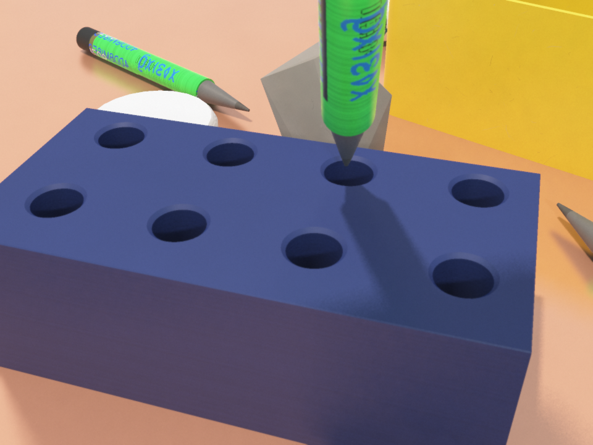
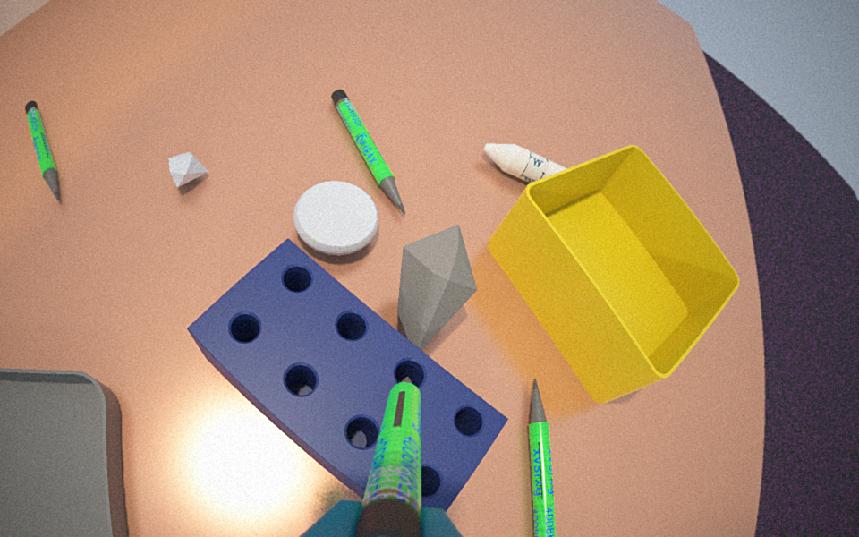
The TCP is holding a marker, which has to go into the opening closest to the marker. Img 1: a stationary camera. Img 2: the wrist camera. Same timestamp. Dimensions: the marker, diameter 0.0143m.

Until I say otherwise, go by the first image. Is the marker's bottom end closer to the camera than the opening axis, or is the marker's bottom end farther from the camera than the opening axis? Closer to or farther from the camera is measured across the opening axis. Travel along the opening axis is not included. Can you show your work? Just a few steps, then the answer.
The first image: leading end at [346, 164], opening at [348, 170]
The second image: leading end at [407, 378], opening at [410, 373]
Let g be the gap along the axis, d the offset away from the first image's camera, and s the offset to the right in the first image
s ≈ -0.9 mm
In the first image it looks 1.8 mm out along the axis: 0.84 g + 0.54 d = 1.8
In the second image it looks -2.7 mm out along the axis: 0.35 g + 0.9 d + 0.25 s = -2.7
Solving: g = 5.2 mm, d = -4.8 mm
Final answer: closer
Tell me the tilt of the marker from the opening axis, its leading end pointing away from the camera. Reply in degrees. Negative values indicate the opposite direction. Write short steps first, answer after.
If it were straight, the marker would be seen about 58° from end-on
It's seen about 25° from end-on
Its tail end leans 58 - 25 = 33° closer to the camera, so its leading end points farther from the camera
Final answer: +33
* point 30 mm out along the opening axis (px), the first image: [352, 84]
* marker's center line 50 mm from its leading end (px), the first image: [349, 78]
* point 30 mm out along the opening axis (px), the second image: [425, 357]
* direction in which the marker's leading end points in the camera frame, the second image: [-0.02, -0.01, 1.00]
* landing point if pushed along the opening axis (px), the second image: [405, 380]
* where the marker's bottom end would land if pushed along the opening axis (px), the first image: [345, 178]
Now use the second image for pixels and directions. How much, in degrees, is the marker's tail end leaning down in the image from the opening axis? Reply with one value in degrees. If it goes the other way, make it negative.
+30
